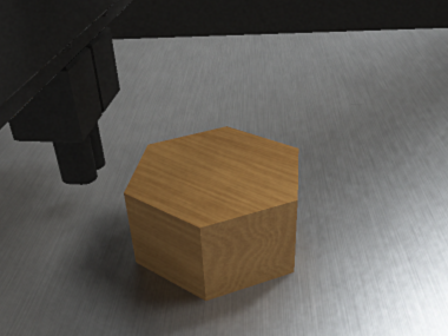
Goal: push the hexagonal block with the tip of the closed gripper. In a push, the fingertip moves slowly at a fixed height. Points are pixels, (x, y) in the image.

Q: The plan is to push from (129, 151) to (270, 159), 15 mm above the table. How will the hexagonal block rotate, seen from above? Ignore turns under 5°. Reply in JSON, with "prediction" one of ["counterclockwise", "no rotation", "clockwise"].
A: {"prediction": "clockwise"}
